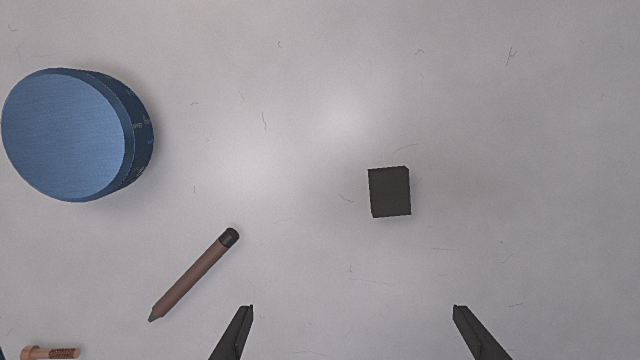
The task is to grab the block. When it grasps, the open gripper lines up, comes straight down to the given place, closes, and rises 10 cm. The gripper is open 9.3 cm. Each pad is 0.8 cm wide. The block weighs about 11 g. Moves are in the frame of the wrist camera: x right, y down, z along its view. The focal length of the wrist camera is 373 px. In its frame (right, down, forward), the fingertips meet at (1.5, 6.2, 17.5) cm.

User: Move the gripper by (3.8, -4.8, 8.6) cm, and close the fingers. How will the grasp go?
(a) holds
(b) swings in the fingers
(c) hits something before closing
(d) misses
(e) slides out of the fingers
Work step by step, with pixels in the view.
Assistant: Open fingertips: (329, 199) and (463, 198)
Their height above the table: 1.0 cm
Way in: clear.
The fingers overlap it by 0.4 cm from their tips.
Width at the pads: 2.7 cm
Once gripped, the pads press on it about 5° from head-on.
Weight: about 11 g
Center of mass: (389, 191), 0.4 cm horizontally from the middle of where it's gripped
The pads can hold that.
Answer: a
